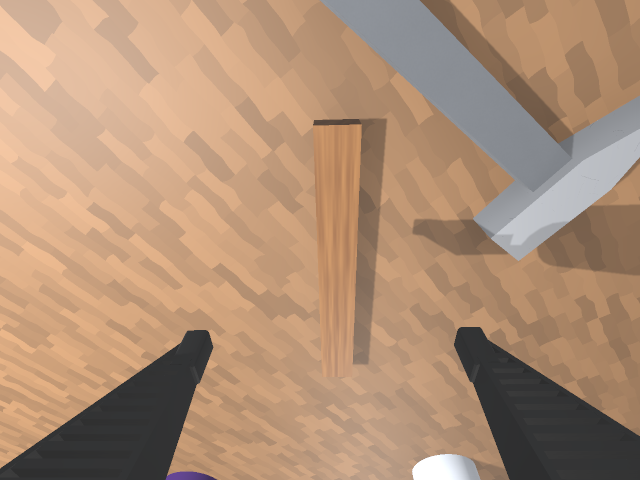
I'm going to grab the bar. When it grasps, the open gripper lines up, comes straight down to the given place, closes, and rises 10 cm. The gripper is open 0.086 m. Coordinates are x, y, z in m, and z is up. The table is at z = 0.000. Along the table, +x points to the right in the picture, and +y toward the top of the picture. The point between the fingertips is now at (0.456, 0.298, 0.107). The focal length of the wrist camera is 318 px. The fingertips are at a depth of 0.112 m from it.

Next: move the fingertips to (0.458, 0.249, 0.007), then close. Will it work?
Yes.
